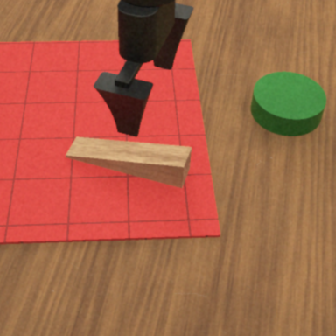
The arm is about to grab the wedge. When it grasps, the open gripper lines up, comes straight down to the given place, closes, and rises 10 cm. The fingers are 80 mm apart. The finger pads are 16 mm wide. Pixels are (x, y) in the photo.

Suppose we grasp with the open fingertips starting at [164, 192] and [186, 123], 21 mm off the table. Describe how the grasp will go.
It's held firmly, and lifts cleanly.
